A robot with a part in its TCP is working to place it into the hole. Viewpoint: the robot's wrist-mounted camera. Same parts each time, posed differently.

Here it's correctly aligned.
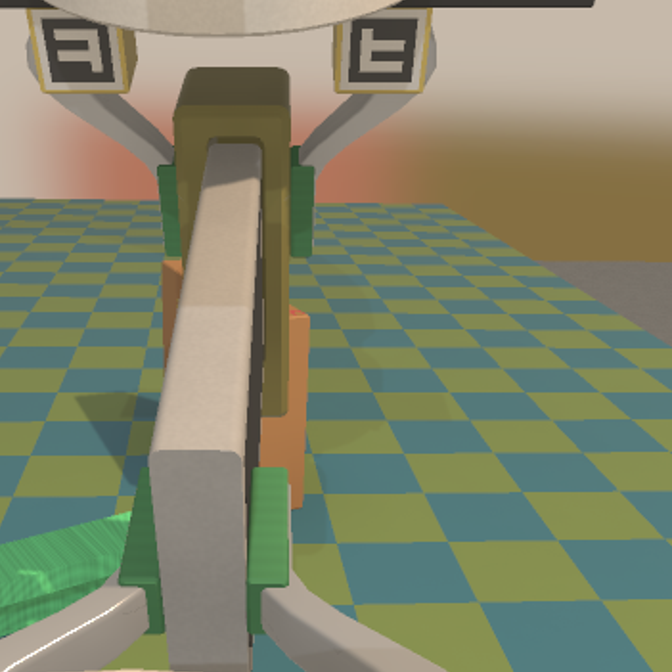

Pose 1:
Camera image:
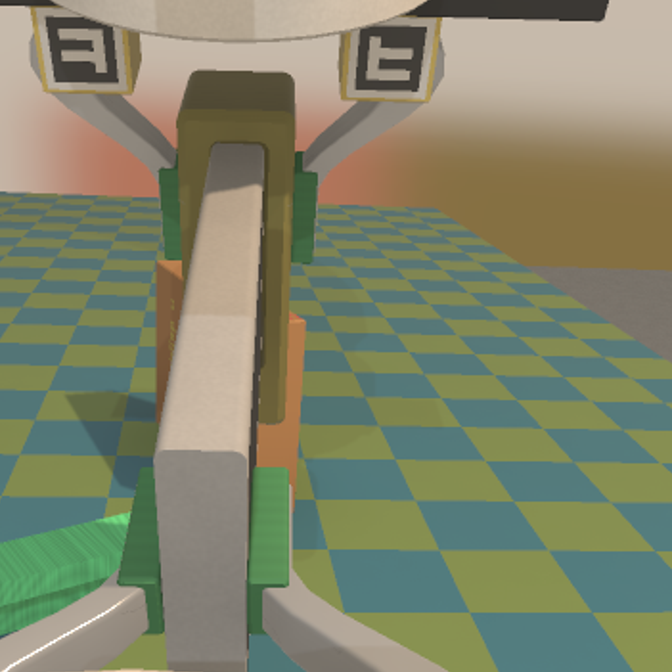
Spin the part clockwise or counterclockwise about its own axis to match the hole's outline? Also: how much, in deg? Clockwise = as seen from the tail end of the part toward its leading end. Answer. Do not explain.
0°
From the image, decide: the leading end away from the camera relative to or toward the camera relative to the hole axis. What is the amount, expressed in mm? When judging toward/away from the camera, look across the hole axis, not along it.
toward, 0.1 mm
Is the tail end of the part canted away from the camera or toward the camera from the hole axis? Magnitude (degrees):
0°
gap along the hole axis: 0.2 mm

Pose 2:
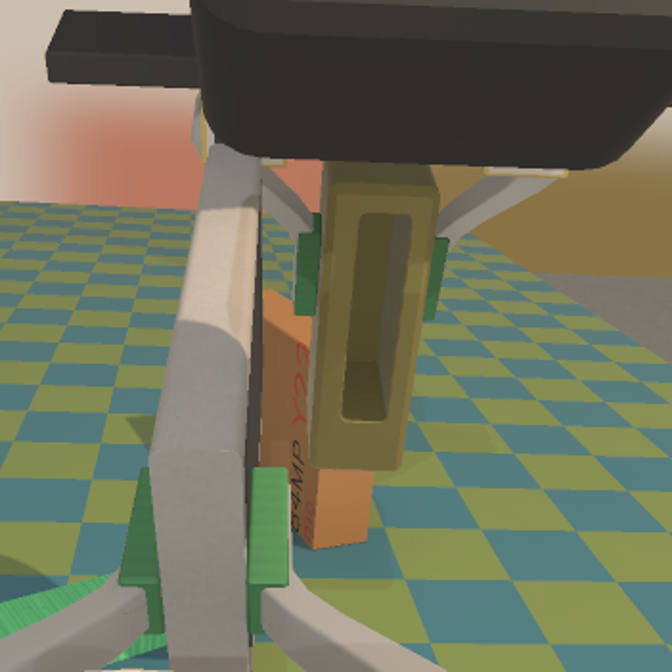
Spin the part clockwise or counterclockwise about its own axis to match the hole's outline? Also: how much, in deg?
clockwise, 2°
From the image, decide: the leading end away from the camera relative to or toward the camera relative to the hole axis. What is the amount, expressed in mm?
toward, 16.8 mm
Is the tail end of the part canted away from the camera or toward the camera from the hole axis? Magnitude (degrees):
0°
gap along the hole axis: 2.1 mm

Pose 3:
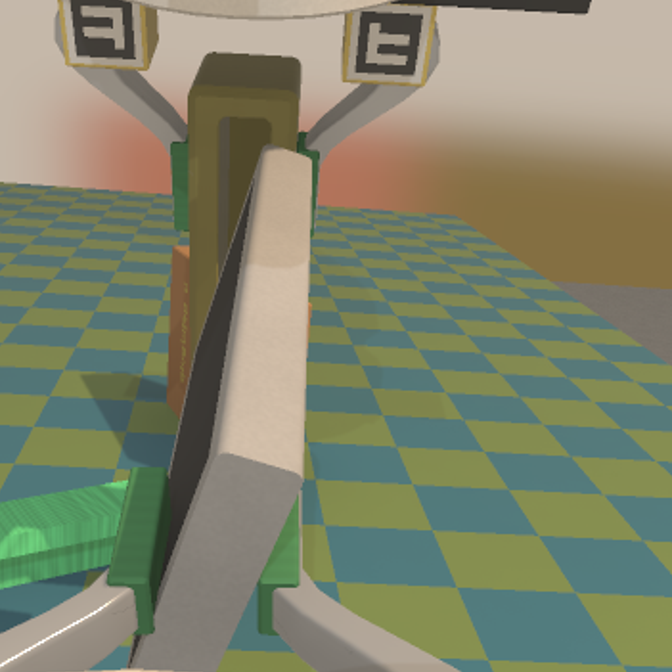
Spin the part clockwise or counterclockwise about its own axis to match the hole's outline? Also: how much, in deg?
counterclockwise, 16°
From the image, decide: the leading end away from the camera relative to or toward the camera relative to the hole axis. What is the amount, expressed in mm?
toward, 0.9 mm
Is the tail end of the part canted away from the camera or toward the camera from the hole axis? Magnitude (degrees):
0°
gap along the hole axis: 15.6 mm

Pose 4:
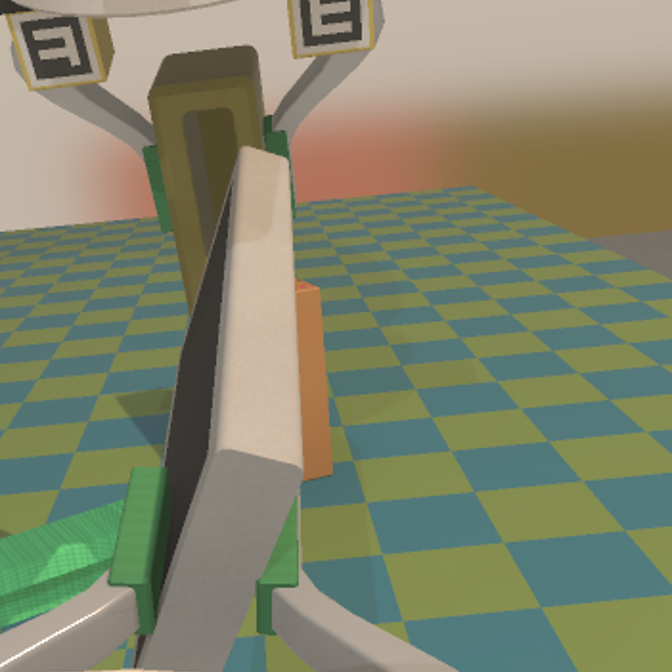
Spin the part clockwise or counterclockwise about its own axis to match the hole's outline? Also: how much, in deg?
counterclockwise, 24°
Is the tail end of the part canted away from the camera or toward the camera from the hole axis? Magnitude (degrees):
0°
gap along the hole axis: 21.6 mm

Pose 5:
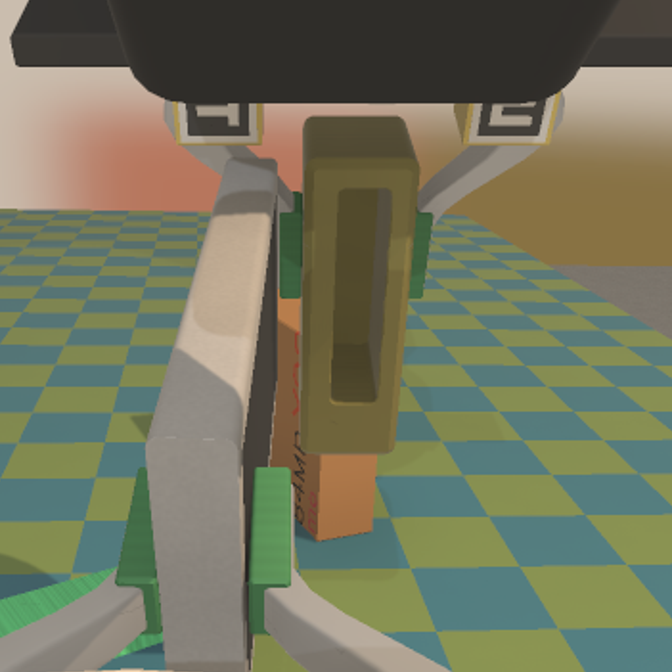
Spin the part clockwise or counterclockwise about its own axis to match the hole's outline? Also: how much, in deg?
0°
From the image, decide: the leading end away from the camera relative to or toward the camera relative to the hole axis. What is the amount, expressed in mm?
toward, 8.0 mm
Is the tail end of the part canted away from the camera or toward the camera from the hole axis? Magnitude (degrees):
toward, 2°
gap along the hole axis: 1.6 mm
